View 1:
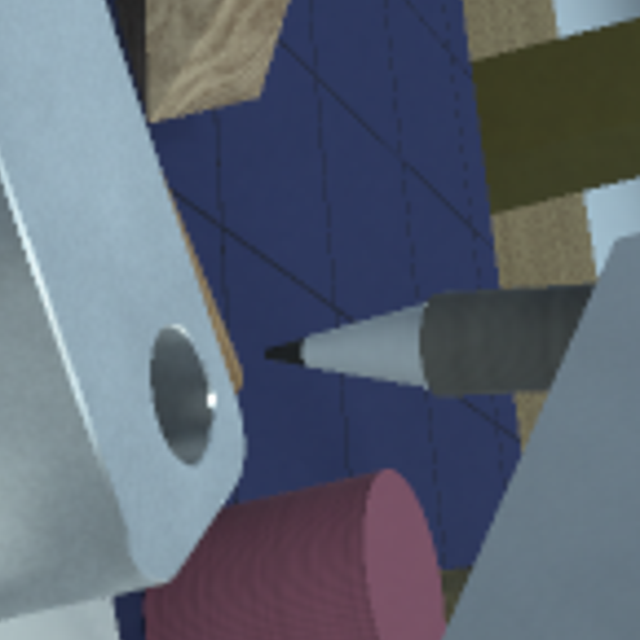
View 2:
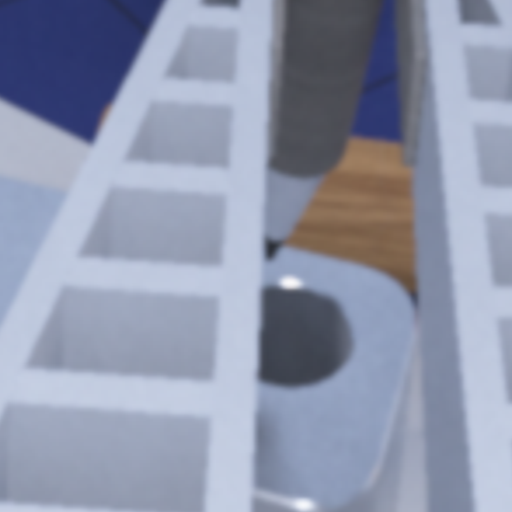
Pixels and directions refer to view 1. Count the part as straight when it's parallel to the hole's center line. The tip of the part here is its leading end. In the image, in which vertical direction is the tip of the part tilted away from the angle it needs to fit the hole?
Up
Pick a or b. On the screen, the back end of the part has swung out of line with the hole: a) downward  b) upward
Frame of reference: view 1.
a
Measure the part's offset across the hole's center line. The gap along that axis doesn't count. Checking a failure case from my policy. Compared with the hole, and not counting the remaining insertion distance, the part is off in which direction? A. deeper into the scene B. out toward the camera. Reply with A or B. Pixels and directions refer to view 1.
B
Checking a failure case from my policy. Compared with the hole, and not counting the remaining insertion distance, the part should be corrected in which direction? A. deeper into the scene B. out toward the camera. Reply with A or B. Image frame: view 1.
A
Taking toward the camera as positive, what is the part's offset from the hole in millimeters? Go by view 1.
1.4 mm
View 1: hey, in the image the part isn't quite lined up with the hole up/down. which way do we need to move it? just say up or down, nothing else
down
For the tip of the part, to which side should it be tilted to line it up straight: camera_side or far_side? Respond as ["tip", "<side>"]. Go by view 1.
["tip", "camera_side"]
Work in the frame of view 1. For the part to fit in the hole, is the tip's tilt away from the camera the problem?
Yes
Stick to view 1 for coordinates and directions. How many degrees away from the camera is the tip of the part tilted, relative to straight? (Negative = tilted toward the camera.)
5.0°
